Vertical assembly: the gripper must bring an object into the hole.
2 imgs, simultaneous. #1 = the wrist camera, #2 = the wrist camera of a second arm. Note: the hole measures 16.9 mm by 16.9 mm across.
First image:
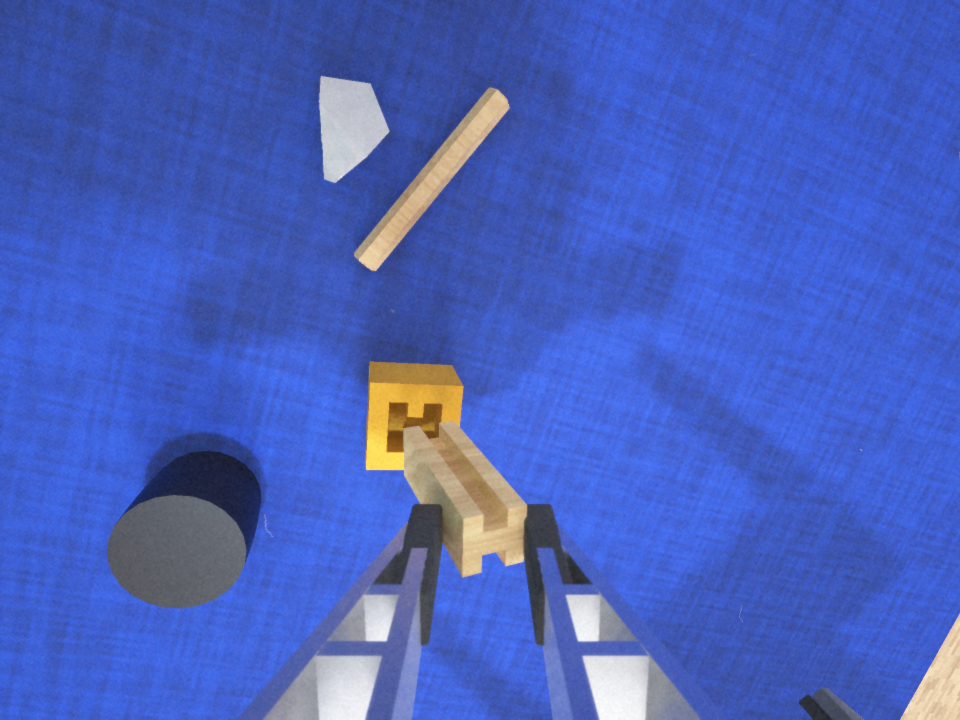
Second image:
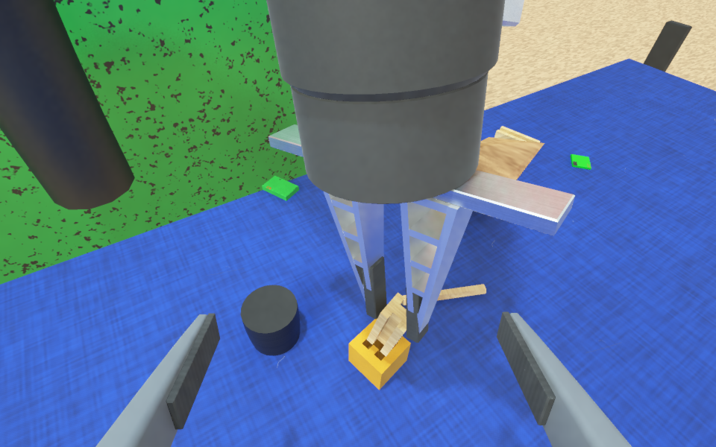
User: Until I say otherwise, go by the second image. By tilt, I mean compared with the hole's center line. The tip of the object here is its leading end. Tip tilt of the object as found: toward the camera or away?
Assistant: As found, the tip is tilted 10° away from the camera.
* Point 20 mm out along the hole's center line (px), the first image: x=420, y=453
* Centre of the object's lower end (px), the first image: x=429, y=448
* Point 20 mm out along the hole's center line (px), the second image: x=381, y=328
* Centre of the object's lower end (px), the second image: x=383, y=338
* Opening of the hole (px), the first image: x=414, y=428
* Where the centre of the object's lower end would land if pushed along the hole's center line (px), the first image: x=424, y=432
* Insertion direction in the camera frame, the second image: [-0.02, 0.70, 0.71]
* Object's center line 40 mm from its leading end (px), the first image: x=480, y=521
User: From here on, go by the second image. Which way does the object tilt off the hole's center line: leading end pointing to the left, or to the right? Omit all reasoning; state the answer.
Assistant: Left
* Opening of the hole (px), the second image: x=379, y=343
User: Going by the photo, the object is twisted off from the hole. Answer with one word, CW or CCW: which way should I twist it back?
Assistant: CW
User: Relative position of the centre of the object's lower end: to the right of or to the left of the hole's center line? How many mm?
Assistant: Right, 2.1 mm
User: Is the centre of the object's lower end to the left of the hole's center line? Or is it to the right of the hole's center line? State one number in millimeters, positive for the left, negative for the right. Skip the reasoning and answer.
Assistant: -2.1
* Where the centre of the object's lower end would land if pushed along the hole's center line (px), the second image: x=382, y=348
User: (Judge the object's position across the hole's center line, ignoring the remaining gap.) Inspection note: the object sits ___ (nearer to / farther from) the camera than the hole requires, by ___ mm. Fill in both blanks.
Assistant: Nearer to, 3.0 mm
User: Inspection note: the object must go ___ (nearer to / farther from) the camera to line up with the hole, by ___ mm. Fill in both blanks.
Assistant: Farther from, 3.0 mm
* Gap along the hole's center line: 12.9 mm
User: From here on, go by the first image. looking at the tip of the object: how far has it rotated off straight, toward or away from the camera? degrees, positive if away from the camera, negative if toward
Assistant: -7°
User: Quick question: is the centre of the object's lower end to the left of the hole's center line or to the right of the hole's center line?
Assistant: Right
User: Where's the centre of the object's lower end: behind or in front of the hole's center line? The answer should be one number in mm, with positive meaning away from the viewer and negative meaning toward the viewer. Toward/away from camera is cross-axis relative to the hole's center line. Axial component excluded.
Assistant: 2.2
